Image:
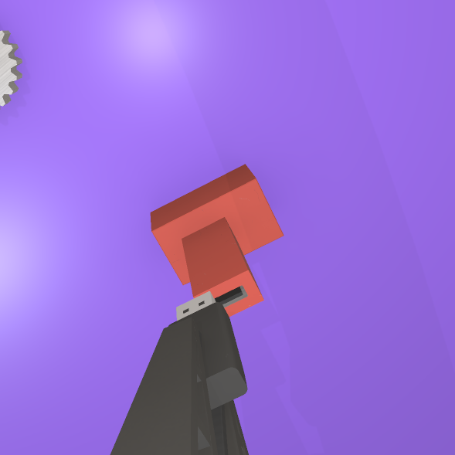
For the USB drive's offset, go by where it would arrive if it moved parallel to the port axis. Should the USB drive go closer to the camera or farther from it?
Farther
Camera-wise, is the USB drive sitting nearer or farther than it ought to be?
nearer
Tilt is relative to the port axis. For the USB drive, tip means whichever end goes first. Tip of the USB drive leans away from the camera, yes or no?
Yes
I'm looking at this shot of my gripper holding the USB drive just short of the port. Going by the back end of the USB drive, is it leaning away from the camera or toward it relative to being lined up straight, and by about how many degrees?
Toward the camera, 5°
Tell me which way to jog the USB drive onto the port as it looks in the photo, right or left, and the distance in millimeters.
Right, 10.9 millimeters
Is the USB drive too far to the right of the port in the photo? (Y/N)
N
